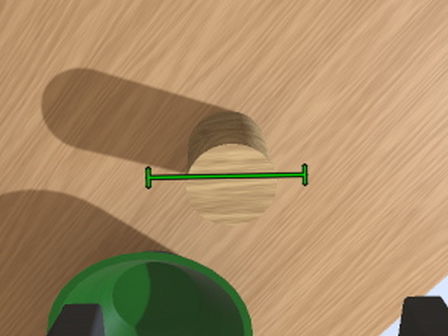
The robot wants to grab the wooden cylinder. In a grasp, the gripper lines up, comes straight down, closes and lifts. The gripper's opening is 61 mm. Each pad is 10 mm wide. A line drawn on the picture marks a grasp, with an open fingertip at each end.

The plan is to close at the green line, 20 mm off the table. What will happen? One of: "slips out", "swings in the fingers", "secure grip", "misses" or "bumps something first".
secure grip
